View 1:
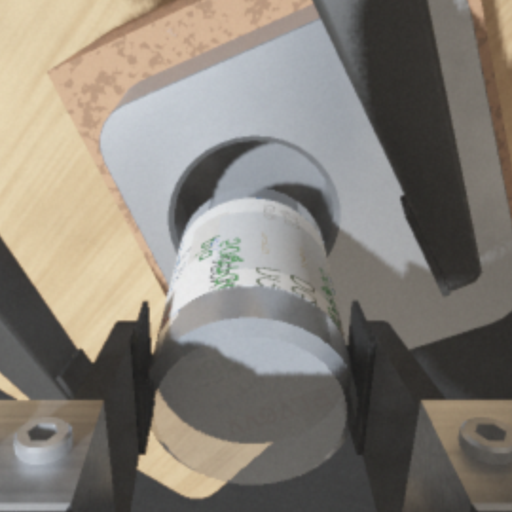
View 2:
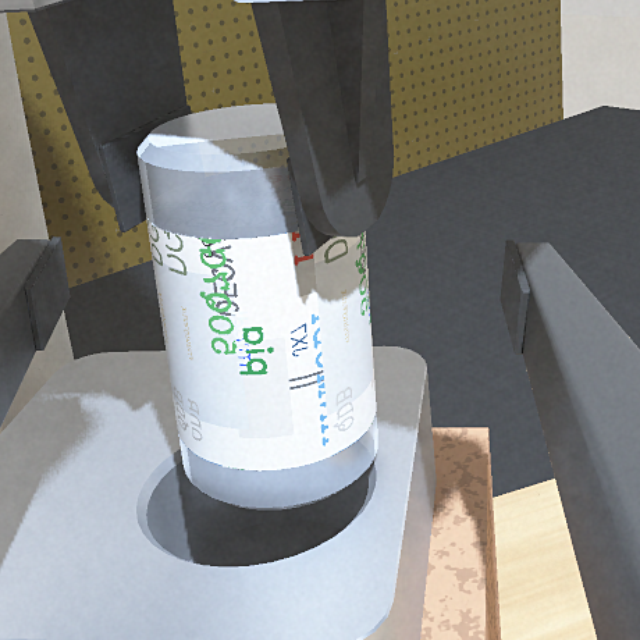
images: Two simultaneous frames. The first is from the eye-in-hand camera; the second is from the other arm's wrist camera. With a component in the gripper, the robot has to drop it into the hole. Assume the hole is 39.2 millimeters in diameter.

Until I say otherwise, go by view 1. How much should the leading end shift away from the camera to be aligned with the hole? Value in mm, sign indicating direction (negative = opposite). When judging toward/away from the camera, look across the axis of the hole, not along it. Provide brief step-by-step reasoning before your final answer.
View 1: leading end at (251, 252), hole at (254, 222)
View 2: leading end at (282, 455), hole at (257, 484)
Let g be the gap along the axis, d the offset away from view 1's camera, and s the offset to the right in view 1
s ≈ -1.2 mm
In view 1 it looks 7.3 mm out along the axis: 0.38 g + 0.92 d + 0.01 s = 7.3
In view 2 it looks 4.2 mm out along the axis: 0.83 g + 0.45 d + 0.33 s = 4.2
Solving: g = 1.6 mm, d = 7.3 mm
Final answer: -7.3

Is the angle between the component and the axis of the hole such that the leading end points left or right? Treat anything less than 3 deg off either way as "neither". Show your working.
Leading end at (251, 252)
50 mm back along its center line: (250, 373)
If it were straight, that would be at (260, 371)
The difference has a component of 10.8 px left
At about 5.62 px/mm, that's 10.8 / 5.62 = 1.9 mm
Its tail end leans asin(1.9 / 50) = 2° that way, so its leading end points right
Final answer: neither

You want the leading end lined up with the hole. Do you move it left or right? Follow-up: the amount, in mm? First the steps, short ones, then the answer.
Leading end at (251, 252), hole at (254, 222)
Gap along the axis ≈ 1.5 mm
Pushed straight in, it lands at (251, 249)
Its miss has a component of 4.7 px left
Scale that way ≈ 4.04 px/mm
Offset = 4.7 / 4.04 = 1.2 mm
Final answer: right, 1.2 mm
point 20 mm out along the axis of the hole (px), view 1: (257, 257)
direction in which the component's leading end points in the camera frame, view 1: [0.04, -0.51, 0.86]
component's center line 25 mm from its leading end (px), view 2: (269, 332)
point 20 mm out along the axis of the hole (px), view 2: (241, 384)
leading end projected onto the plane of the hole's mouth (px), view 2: (283, 462)

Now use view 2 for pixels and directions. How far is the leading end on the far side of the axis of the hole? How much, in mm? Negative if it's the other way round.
+5.3

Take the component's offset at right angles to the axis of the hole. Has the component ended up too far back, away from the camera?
Yes
